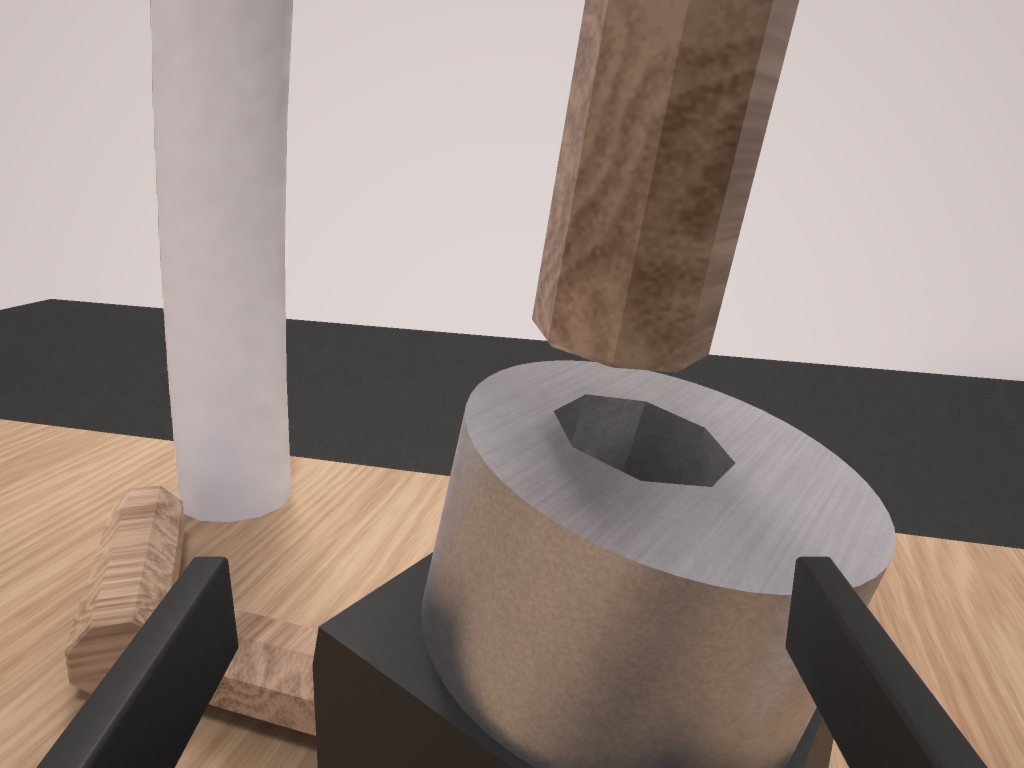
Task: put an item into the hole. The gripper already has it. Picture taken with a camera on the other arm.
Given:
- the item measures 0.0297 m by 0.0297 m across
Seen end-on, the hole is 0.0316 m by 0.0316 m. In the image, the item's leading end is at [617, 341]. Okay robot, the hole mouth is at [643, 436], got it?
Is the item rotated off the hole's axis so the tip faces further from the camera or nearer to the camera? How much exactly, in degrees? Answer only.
1° nearer

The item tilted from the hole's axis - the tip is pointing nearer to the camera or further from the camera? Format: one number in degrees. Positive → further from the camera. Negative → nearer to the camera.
-1

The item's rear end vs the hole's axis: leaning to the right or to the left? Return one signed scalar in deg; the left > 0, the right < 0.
5

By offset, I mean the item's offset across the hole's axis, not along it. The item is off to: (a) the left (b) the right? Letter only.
a

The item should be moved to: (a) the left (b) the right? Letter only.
b

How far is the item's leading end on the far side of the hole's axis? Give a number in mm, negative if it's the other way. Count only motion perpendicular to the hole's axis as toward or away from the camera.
3
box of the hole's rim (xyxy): [556, 395, 731, 486]
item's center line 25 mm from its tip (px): [647, 202]
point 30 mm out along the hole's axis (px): [694, 281]
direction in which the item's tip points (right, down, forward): [-0.15, 0.92, 0.36]
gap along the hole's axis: 15 mm
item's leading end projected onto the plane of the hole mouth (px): [595, 415]
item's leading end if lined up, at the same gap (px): [668, 361]
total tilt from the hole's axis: 5°
